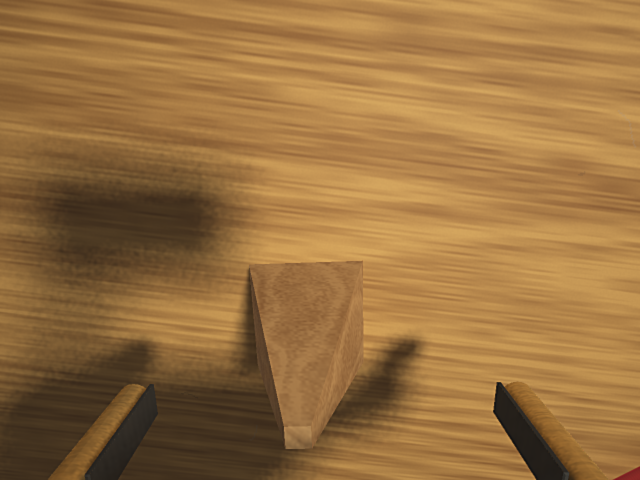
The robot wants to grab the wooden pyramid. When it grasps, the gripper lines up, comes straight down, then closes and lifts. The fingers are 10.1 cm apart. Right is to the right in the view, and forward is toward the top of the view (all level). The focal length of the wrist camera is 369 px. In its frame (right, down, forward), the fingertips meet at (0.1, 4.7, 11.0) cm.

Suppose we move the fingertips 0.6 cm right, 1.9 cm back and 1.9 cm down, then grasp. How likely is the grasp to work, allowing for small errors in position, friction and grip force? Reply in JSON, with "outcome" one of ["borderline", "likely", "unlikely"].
{"outcome": "unlikely"}

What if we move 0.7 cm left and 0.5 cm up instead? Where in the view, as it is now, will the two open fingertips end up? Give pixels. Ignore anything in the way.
(122, 410) and (476, 408)

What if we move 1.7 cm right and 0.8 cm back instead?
(215, 421) and (548, 419)

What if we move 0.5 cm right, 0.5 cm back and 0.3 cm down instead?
(176, 405) and (503, 403)

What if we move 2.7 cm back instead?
(165, 470) and (484, 469)

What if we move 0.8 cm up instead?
(143, 418) and (507, 416)
